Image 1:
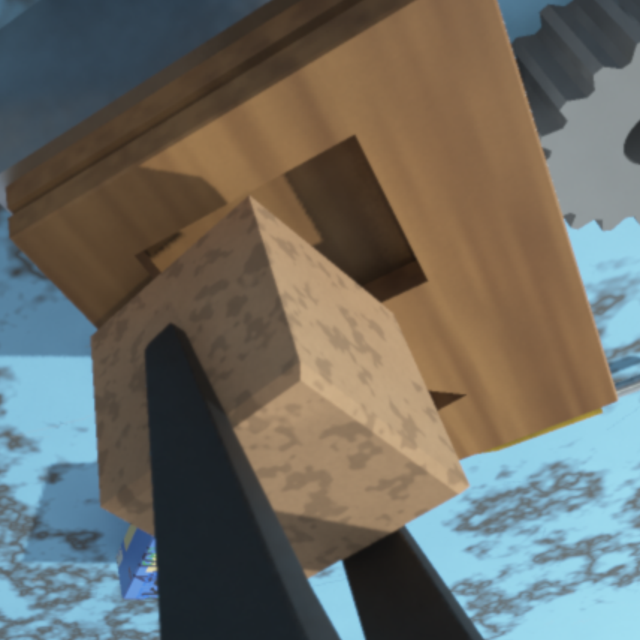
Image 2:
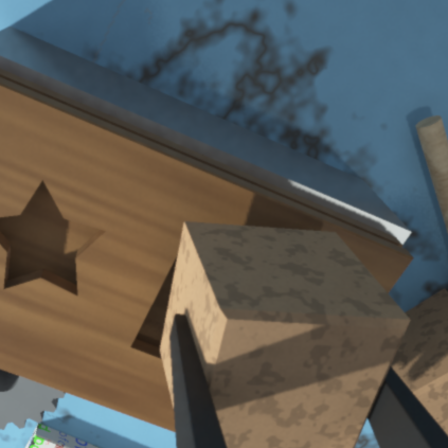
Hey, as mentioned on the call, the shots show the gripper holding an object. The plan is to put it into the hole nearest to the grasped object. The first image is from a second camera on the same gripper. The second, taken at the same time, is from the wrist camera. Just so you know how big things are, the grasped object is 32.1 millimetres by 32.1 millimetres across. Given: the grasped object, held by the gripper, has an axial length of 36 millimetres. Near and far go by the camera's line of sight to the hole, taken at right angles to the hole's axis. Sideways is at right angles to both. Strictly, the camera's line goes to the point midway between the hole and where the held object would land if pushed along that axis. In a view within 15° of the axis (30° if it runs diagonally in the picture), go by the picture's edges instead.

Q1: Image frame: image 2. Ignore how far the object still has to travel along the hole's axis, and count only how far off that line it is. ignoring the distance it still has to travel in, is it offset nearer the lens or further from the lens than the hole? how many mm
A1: nearer the lens, 7.9 mm
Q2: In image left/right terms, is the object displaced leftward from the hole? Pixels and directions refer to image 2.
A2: No
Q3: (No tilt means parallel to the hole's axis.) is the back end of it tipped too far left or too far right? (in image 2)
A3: right
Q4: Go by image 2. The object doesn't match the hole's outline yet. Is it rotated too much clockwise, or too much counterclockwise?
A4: It's rotated too much counterclockwise.
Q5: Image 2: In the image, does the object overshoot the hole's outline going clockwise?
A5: No.
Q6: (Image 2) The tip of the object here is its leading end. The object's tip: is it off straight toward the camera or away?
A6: Toward, by 5°.
